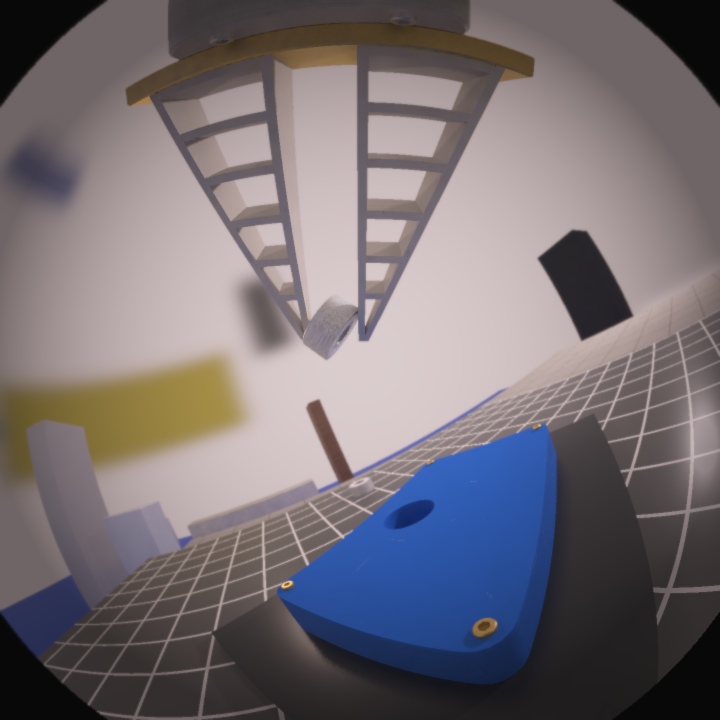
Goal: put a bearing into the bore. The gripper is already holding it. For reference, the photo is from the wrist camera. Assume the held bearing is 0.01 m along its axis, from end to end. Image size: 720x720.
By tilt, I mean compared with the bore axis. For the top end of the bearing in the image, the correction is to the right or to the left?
right
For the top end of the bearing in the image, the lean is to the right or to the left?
left
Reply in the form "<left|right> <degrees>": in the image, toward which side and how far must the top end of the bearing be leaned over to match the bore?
right 31
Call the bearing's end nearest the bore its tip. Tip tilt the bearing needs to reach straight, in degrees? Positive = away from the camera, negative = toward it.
-5°
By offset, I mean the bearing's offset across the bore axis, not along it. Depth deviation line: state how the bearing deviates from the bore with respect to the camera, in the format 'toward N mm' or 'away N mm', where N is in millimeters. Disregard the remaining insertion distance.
toward 13.9 mm
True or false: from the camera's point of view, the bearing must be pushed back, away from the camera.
True
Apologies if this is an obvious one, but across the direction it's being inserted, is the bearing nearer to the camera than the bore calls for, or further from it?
nearer
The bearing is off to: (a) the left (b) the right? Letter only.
b
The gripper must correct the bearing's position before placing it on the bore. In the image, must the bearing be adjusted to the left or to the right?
To the left
